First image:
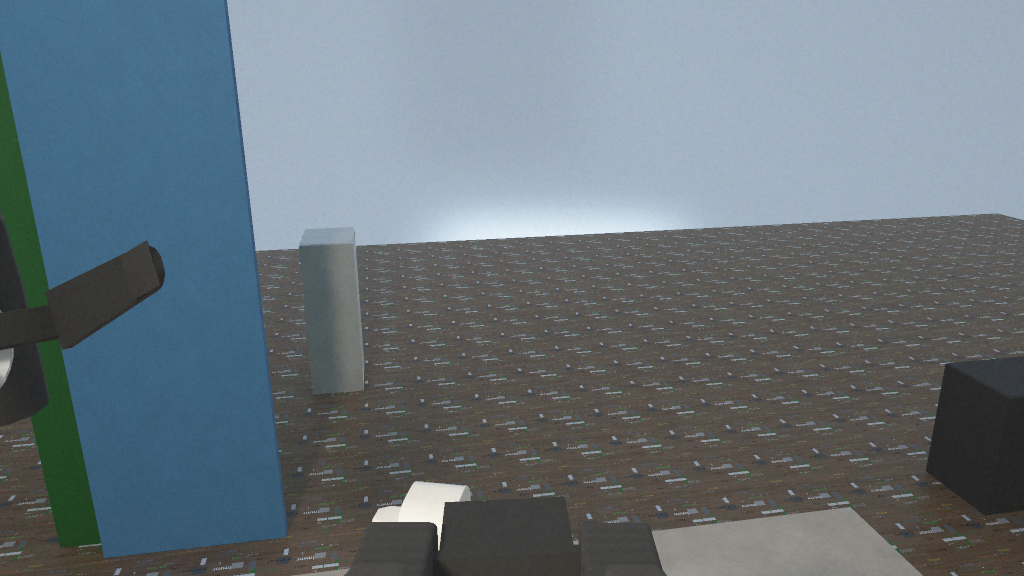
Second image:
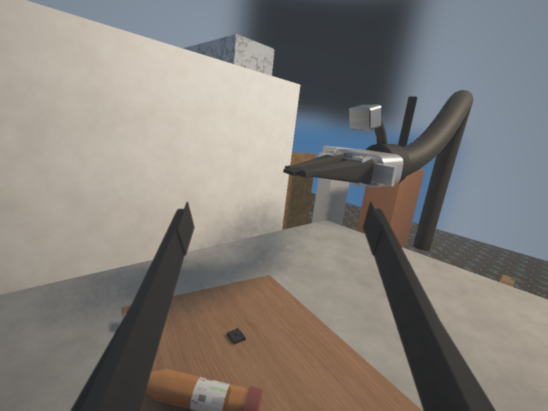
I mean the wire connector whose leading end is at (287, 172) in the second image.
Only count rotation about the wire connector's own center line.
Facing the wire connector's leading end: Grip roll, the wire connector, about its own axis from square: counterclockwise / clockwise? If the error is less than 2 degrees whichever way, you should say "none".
none
